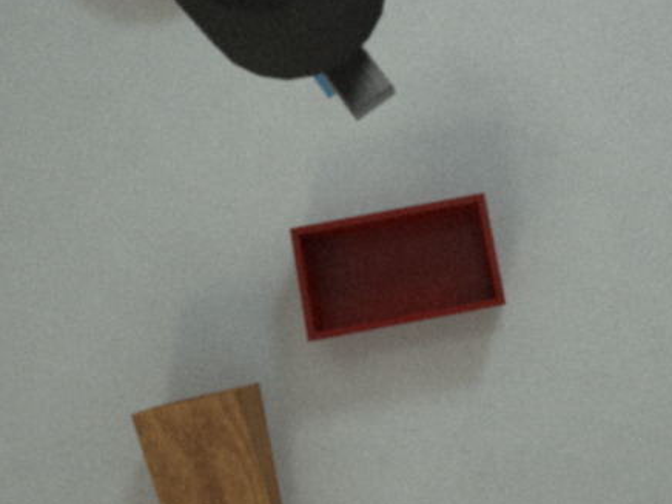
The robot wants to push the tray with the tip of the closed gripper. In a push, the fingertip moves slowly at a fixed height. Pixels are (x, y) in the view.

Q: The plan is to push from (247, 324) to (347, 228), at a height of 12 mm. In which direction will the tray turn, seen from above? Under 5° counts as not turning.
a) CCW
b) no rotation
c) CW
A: c
